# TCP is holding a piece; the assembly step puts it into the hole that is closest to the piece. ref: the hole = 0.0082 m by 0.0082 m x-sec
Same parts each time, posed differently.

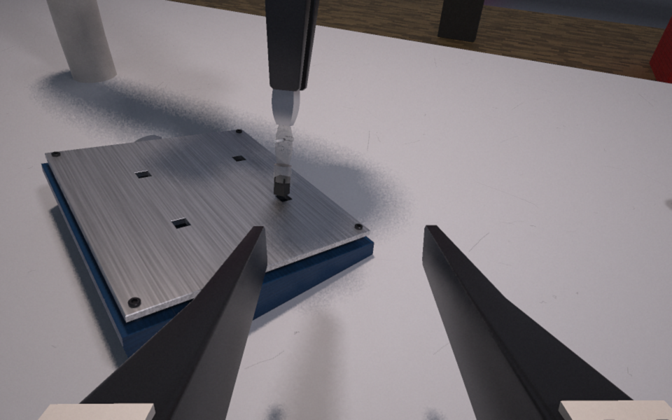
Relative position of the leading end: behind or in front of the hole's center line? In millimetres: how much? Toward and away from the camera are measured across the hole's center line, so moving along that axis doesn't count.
0.5 mm in front

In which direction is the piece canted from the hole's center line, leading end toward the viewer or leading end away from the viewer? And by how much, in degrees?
13 degrees toward

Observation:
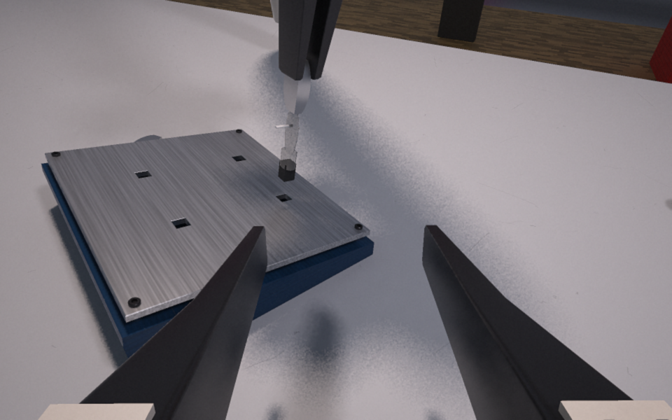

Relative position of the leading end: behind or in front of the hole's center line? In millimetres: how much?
0.1 mm behind

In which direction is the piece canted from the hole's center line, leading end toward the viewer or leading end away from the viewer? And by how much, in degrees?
0 degrees

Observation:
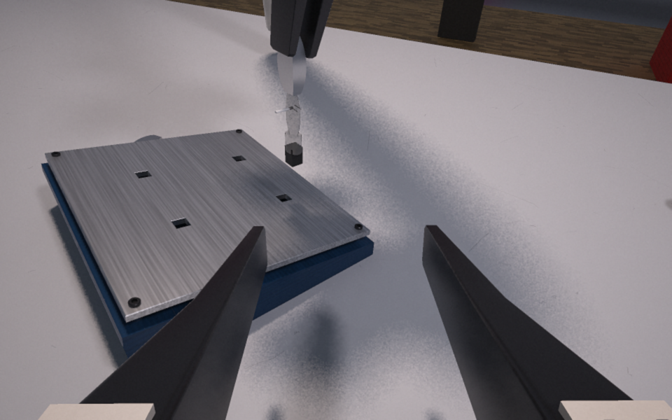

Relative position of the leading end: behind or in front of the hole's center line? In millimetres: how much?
5.6 mm in front

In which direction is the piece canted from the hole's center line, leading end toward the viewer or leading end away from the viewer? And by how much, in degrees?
5 degrees away

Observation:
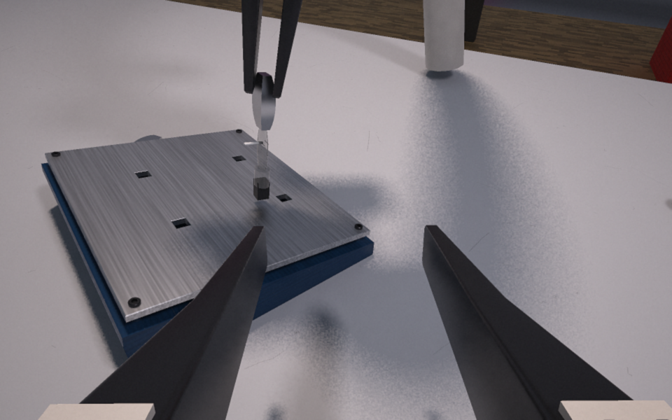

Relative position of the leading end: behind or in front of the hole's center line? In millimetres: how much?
10.5 mm in front

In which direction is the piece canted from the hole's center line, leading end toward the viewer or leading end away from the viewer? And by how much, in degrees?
4 degrees toward

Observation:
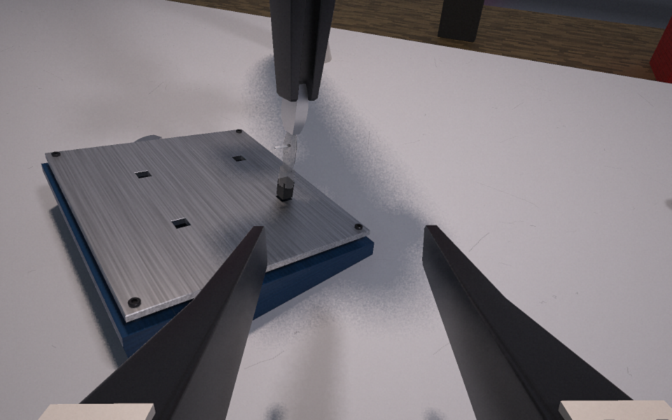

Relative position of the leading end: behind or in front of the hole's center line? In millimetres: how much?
0.2 mm in front

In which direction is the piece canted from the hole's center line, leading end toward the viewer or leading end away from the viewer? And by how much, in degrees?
0 degrees

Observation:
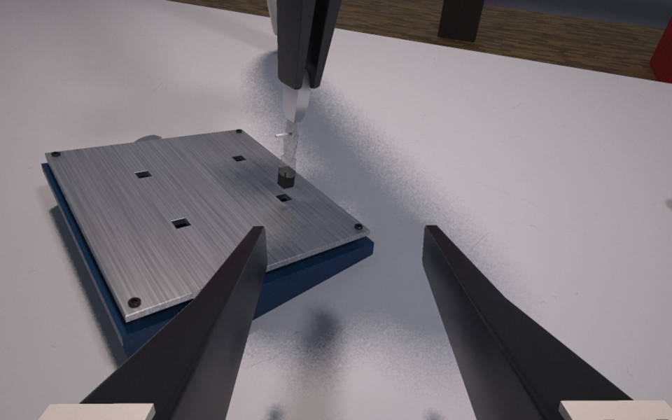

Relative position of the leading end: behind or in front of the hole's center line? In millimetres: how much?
0.0 mm

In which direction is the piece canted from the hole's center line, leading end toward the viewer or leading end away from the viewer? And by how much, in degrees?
0 degrees

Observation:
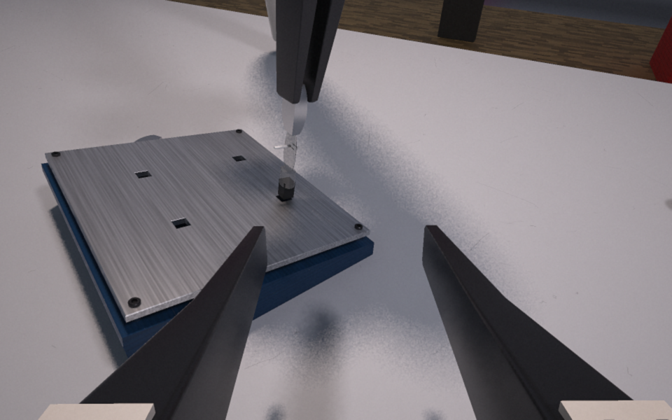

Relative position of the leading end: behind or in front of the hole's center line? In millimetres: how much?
1.3 mm behind

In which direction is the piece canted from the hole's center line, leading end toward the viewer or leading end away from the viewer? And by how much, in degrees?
0 degrees

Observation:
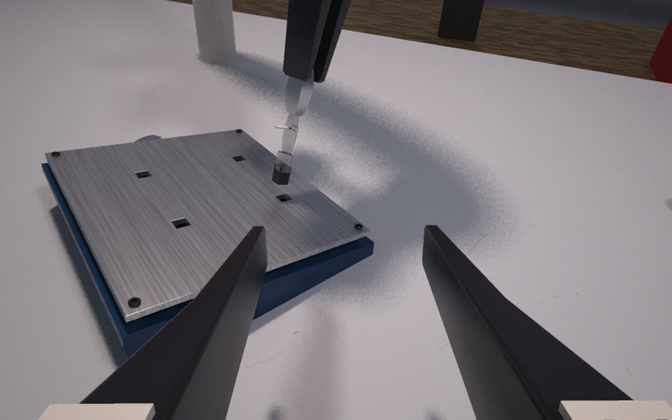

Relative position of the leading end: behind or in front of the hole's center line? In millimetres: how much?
0.1 mm in front

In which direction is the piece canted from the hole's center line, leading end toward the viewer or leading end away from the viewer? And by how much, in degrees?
10 degrees toward
